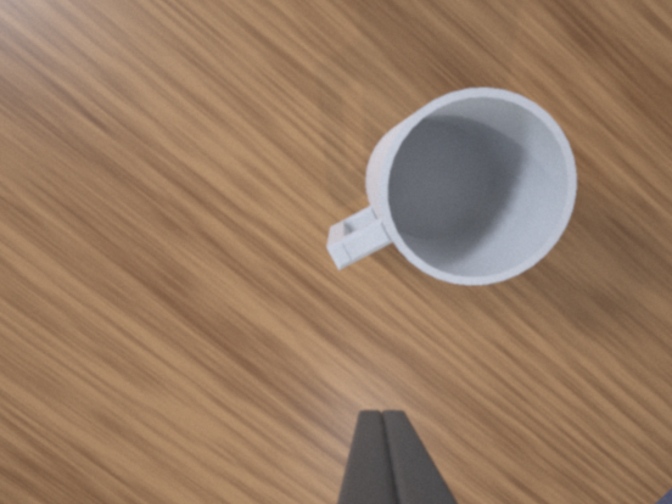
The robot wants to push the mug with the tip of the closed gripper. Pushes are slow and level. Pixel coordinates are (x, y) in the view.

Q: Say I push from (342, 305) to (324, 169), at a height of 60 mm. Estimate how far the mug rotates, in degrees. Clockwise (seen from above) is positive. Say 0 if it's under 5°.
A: 39
